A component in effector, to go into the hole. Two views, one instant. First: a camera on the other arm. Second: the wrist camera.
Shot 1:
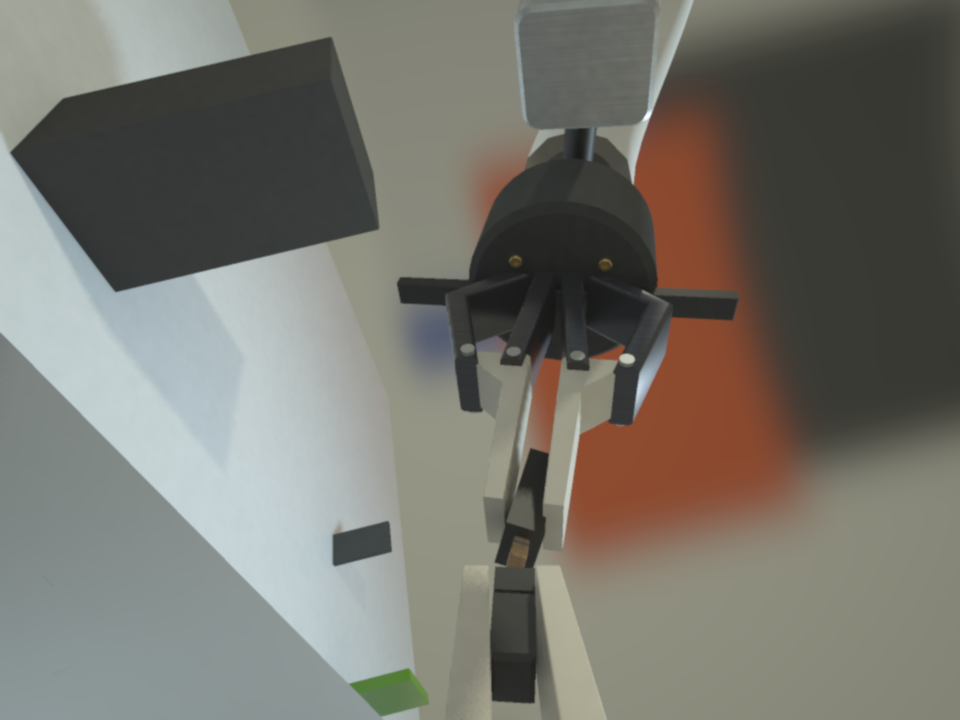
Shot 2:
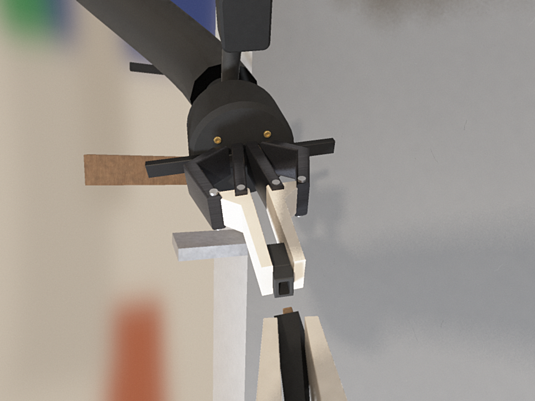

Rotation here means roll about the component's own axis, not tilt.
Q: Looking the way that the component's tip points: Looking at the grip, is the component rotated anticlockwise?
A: Yes
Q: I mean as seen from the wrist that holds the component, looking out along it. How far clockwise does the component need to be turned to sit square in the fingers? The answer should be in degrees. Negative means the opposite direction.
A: 13.0
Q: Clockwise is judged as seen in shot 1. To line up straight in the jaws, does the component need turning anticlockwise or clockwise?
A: Anticlockwise
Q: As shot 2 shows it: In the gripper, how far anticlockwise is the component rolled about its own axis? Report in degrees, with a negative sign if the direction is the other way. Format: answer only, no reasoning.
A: 13.0
